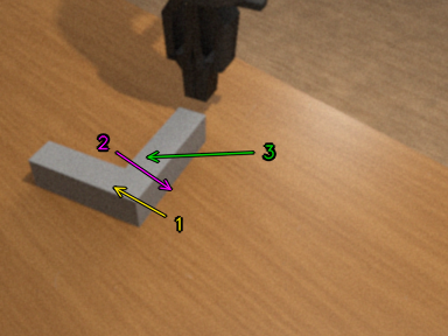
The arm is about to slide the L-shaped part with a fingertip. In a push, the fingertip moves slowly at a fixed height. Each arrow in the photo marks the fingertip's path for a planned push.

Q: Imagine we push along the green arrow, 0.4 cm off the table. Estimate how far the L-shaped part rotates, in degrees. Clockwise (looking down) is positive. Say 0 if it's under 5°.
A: -30

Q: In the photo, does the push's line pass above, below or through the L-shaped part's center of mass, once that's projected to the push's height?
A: Above it

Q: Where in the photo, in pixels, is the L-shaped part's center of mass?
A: (128, 168)

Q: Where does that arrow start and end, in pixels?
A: From (253, 152) to (148, 157)
